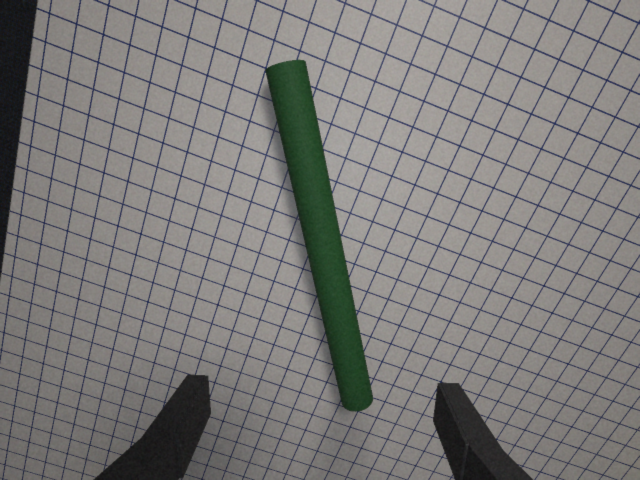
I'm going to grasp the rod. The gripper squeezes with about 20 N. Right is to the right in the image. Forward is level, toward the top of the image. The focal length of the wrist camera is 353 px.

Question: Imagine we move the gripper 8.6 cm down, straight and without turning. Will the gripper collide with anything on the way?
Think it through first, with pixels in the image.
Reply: Path of the gripper's tip: (321, 398) to (324, 287)
Height above the table: 7.5 cm to -1.1 cm
After 7.6 cm, a finger hits the table at (255, 281).
Answer: Yes.
